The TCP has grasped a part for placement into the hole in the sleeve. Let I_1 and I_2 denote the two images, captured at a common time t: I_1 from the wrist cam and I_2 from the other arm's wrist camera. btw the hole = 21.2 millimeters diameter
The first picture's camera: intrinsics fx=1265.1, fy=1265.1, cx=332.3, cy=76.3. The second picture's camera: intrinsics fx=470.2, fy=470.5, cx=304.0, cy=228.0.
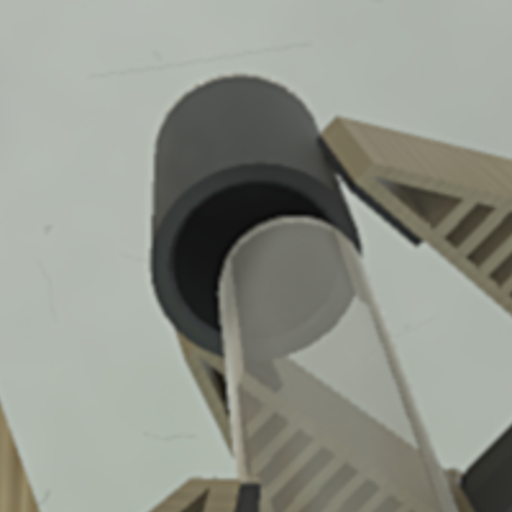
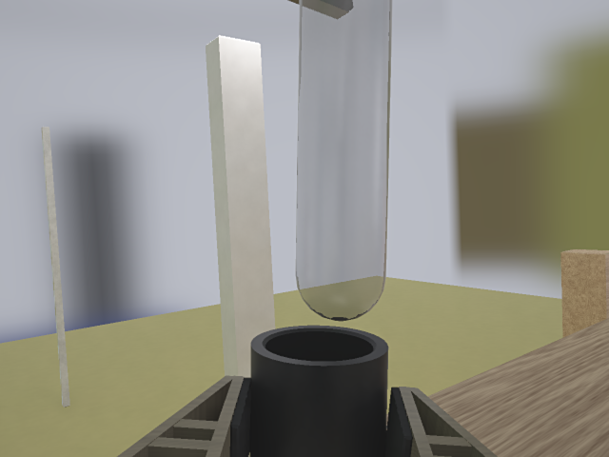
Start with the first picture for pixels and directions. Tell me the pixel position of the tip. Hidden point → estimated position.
(288, 263)
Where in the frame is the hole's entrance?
(257, 264)
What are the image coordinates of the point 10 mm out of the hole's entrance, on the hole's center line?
(263, 297)
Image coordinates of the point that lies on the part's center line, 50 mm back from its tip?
(341, 496)
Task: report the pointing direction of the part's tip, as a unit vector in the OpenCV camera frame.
[-0.12, -0.25, 0.96]
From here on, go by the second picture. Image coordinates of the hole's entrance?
(319, 342)
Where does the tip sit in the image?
(339, 318)
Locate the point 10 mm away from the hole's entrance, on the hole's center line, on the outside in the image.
(320, 292)
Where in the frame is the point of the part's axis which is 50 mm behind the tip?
(344, 56)
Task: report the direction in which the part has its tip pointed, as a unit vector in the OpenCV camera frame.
[-0.01, 1.00, 0.05]
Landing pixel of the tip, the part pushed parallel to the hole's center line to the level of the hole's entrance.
(339, 344)
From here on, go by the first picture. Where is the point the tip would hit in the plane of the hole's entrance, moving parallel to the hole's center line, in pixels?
(284, 247)
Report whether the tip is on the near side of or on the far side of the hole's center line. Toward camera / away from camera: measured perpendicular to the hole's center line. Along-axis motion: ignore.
Near side
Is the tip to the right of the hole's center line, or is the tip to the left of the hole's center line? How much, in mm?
Right, 3.7 mm
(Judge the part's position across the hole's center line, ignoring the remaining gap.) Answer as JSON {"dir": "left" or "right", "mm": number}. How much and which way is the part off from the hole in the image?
{"dir": "right", "mm": 3.7}
